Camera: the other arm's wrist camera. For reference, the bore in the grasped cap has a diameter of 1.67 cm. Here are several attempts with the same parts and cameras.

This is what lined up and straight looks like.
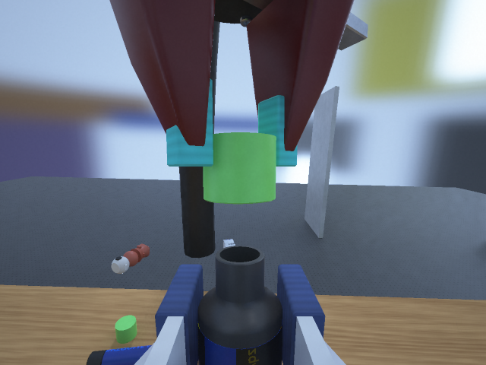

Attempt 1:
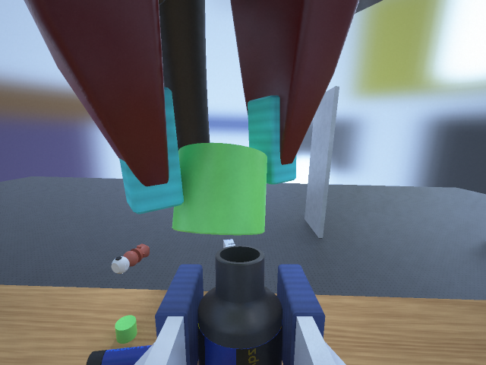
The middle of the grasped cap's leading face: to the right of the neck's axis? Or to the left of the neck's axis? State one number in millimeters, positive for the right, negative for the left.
-5.6
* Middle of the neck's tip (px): [239, 253]

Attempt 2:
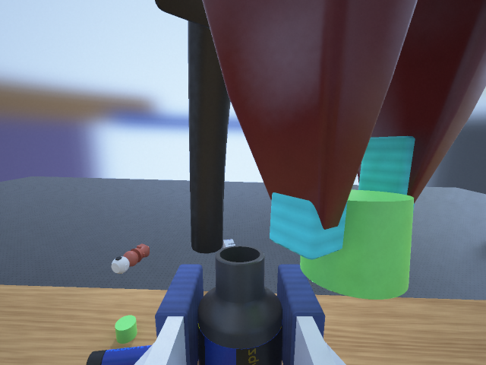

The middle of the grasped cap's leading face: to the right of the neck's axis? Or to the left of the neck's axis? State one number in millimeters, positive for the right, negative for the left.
28.3
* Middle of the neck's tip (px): [239, 253]

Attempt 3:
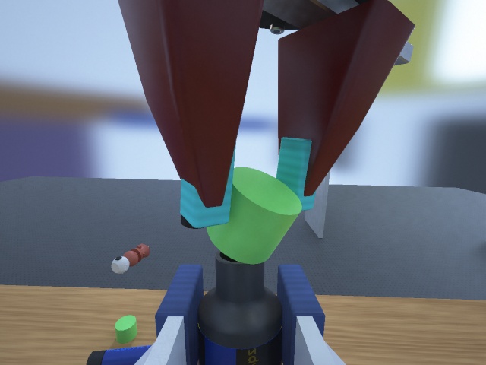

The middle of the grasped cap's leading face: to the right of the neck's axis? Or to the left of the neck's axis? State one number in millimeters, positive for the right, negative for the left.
0.1
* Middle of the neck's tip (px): [239, 253]

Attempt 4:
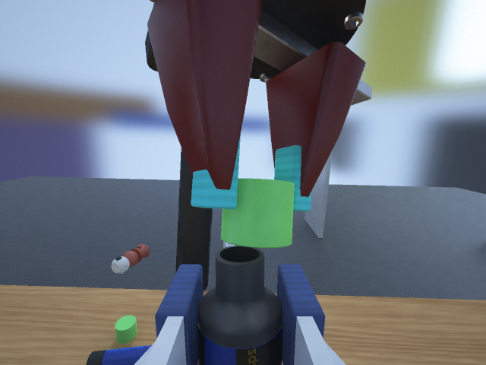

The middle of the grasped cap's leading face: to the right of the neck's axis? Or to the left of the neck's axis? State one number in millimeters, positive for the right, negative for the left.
5.0
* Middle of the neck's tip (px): [239, 253]

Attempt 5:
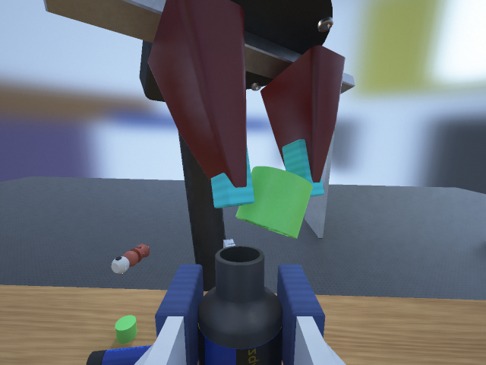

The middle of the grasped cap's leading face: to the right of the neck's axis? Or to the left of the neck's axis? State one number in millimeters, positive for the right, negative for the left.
8.2
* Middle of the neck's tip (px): [239, 253]

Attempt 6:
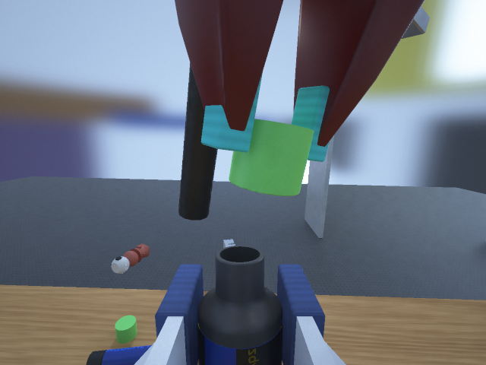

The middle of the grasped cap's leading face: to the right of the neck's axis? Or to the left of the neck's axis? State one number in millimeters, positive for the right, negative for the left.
7.3
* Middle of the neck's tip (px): [239, 253]

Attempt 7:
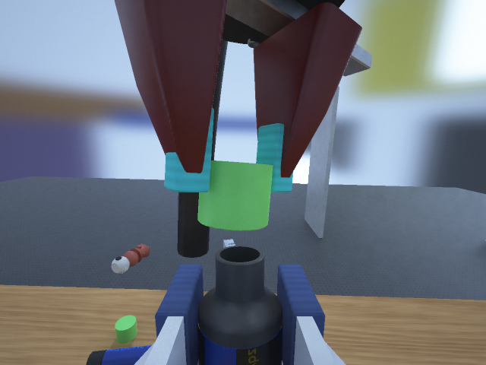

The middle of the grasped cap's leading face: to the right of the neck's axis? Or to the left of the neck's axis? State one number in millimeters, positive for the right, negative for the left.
-2.1
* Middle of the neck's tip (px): [239, 253]
